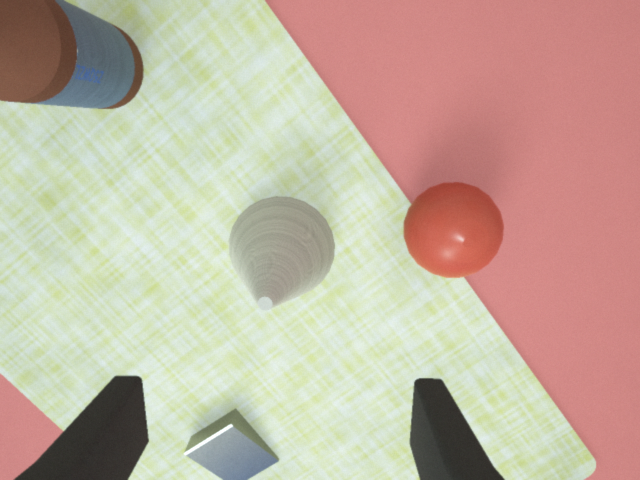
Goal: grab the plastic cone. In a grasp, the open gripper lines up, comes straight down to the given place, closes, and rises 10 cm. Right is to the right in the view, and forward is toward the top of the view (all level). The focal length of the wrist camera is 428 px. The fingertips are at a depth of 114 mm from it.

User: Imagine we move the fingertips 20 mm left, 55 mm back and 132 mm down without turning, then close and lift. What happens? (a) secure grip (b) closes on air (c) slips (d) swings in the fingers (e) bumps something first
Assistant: b
